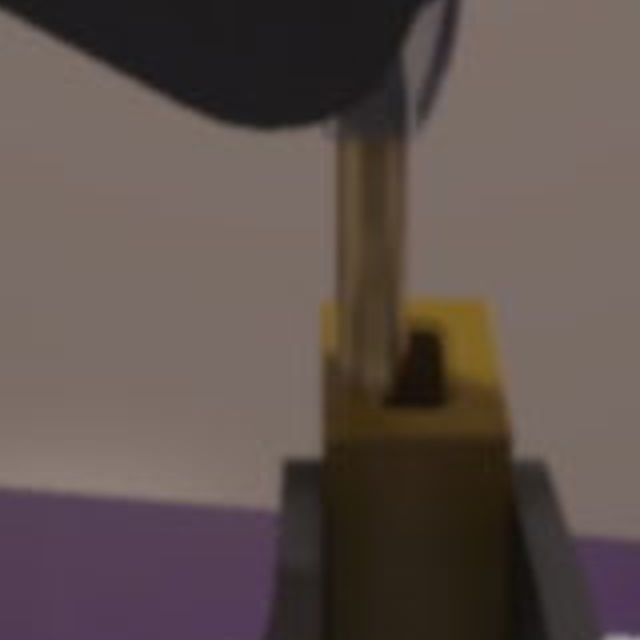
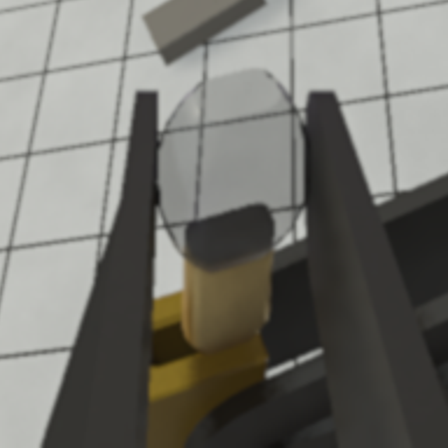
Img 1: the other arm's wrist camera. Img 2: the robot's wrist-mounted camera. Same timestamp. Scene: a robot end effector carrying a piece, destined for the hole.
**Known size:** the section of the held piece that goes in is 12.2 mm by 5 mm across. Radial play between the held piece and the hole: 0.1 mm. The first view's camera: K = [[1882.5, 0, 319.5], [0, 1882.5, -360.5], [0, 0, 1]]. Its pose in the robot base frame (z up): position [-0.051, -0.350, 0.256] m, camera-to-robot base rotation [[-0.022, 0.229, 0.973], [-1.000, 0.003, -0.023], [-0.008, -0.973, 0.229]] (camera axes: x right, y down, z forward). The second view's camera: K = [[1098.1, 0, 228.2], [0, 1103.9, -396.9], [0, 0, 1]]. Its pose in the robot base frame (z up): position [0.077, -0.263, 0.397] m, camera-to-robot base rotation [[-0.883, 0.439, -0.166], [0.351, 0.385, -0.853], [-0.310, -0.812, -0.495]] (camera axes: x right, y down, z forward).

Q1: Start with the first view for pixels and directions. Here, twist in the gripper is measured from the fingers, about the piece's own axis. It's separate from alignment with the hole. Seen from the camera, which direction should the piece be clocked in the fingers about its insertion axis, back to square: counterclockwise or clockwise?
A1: clockwise

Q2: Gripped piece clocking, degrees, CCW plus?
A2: +18°

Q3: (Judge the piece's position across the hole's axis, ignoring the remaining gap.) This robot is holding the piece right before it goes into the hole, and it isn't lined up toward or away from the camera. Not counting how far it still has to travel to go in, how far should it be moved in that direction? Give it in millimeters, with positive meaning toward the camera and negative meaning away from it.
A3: -4.9 mm

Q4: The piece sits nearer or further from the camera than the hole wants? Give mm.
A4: Nearer, 4.9 mm.

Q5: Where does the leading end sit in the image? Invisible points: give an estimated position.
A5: [370, 370]

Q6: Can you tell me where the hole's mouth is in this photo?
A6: [411, 361]

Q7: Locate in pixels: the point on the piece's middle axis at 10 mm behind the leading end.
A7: [371, 242]

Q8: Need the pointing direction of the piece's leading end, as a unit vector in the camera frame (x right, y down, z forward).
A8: [0.00, 0.99, 0.14]

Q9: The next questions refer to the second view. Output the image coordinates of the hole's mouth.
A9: [185, 335]

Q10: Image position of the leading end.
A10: [224, 337]

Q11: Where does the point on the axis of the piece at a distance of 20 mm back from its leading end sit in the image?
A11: [229, 241]

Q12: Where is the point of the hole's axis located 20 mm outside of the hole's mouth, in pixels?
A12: [187, 239]

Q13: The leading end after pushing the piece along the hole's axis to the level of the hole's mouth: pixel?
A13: [224, 346]

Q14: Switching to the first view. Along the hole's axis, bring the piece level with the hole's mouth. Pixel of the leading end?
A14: [370, 394]

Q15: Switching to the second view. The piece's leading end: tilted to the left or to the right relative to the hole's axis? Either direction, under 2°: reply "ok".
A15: ok
